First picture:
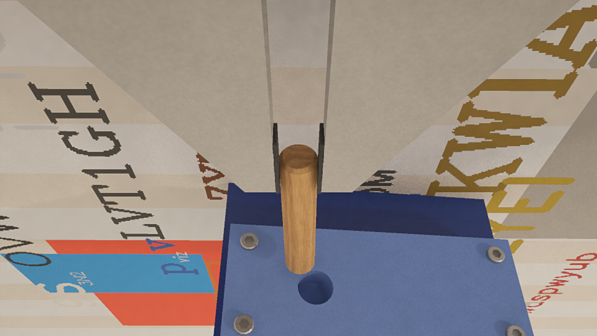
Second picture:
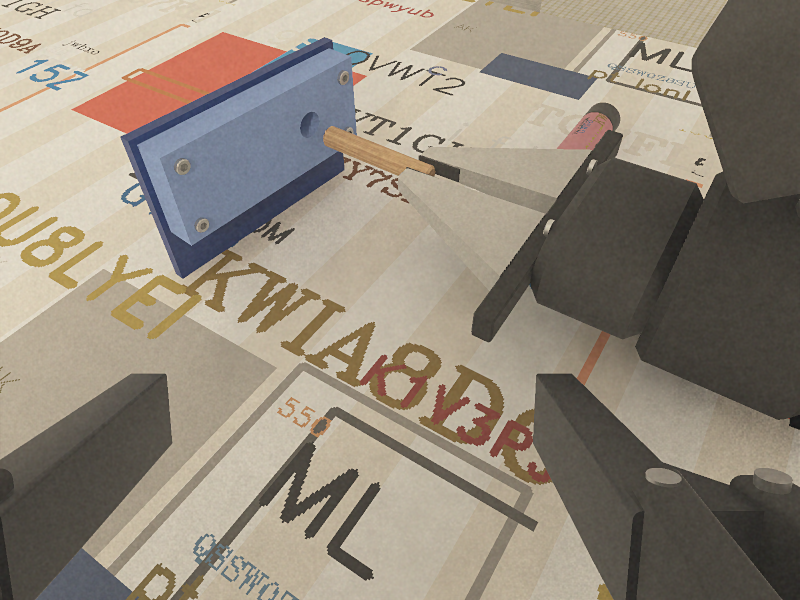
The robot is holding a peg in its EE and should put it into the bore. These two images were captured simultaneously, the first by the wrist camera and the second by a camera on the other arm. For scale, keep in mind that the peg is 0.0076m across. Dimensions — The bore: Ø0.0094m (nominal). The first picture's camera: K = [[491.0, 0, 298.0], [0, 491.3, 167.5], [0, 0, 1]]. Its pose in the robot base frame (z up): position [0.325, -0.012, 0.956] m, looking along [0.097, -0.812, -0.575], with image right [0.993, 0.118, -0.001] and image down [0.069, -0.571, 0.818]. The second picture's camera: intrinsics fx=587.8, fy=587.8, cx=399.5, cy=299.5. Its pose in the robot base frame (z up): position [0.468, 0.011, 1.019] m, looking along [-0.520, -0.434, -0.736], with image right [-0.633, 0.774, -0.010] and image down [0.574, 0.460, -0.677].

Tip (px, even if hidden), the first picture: (300, 262)
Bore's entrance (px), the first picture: (315, 287)
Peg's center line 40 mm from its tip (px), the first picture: (298, 166)
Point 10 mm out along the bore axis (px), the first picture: (321, 271)
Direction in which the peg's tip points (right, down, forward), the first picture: [0.01, 0.62, 0.78]
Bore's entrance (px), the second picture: (309, 124)
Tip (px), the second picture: (328, 135)
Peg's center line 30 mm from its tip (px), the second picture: (398, 163)
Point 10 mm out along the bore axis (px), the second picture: (330, 134)
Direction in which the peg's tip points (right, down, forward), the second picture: [-0.85, -0.42, 0.32]
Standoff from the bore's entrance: 4 mm
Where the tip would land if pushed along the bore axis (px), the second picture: (320, 131)
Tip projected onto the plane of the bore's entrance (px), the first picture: (298, 268)

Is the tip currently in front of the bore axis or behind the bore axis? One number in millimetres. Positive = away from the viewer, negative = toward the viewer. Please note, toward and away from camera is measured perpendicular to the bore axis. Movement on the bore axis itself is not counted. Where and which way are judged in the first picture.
3

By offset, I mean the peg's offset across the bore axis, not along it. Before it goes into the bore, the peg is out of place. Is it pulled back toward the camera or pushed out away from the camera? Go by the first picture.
Pushed out

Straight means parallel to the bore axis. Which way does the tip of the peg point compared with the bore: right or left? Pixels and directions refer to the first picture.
Right

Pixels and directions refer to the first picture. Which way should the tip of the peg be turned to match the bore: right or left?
Left

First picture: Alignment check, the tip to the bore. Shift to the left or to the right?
Right

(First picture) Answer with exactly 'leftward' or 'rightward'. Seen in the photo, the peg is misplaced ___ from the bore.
leftward

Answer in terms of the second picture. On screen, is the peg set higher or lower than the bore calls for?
lower

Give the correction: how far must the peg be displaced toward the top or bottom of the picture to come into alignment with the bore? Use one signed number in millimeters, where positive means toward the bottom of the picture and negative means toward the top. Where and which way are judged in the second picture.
-1 mm

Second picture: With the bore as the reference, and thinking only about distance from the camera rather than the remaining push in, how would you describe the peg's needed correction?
Closer to the camera

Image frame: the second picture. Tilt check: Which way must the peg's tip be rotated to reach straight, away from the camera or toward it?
The tip must be rotated 8° away from the camera.

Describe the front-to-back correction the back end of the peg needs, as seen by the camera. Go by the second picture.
Leaning toward the camera
